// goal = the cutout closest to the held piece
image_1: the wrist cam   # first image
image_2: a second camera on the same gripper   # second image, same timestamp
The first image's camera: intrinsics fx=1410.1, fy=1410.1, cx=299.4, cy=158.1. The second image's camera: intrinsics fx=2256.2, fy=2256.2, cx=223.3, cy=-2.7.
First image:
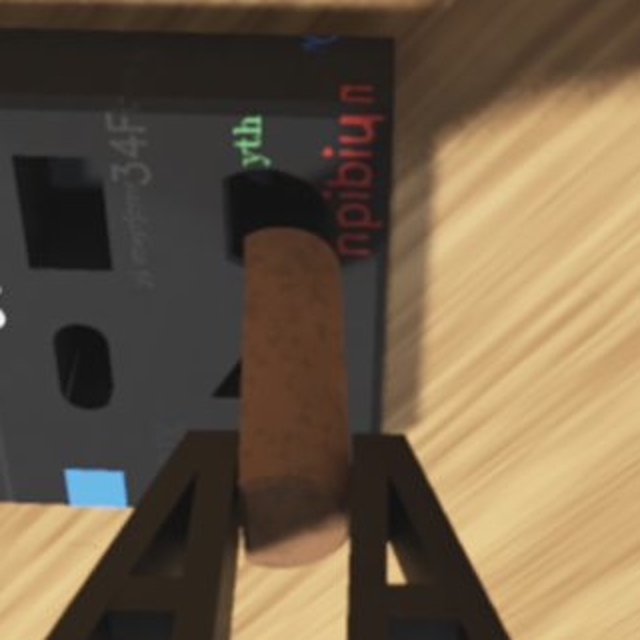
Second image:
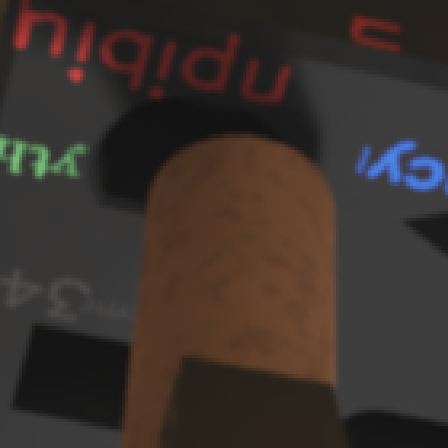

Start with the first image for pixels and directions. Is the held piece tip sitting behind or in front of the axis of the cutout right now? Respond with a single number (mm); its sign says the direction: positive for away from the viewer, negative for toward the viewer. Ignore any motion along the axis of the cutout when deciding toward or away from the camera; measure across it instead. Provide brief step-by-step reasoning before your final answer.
The first image: tip at x=281, y=268, cutout at x=266, y=221
The second image: tip at x=241, y=204, cutout at x=191, y=175
Let g be the gap along the axis, d the offset away from the first image's camera, and s the offset to the right in the first image
s ≈ 2.0 mm
In the first image it looks 4.6 mm out along the axis: 0.64 g + 0.77 d - 0.01 s = 4.6
In the second image it looks 3.3 mm across the axis (right is positive): 0.97 d + 0.25 s = 3.3
Solving: g = 3.7 mm, d = 2.9 mm
Answer: +2.9
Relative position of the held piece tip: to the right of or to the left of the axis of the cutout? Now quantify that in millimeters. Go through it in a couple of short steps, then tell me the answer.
Tip at x=281, y=268, cutout at x=266, y=221
Gap along the axis ≈ 3.8 mm
Pushed straight in, it lands at x=283, y=244
Its miss has a component of 19.9 px to the right
Scale that way ≈ 9.71 px/mm
Offset = 19.9 / 9.71 = 2.0 mm
Answer: 2.0 mm right
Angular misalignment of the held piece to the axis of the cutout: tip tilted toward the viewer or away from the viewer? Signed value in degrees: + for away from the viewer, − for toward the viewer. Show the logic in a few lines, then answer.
If it were straight, the held piece would be seen about 42° from end-on
It's seen about 41° from end-on
Its tail end leans 42 - 41 = 1° toward the viewer, so its tip points away from the viewer
Answer: +1
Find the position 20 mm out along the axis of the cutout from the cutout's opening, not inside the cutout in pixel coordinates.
x=250, y=360
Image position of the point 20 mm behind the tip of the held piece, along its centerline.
x=281, y=415
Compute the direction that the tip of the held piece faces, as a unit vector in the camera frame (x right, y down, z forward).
[-0.01, -0.60, 0.80]
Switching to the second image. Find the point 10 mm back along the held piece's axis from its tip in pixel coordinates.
x=235, y=307
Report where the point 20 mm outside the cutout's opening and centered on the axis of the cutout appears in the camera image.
x=169, y=401
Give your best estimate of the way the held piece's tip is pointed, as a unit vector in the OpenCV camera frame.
[0.04, -0.55, 0.84]
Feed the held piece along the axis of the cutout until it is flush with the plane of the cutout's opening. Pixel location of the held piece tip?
x=244, y=165
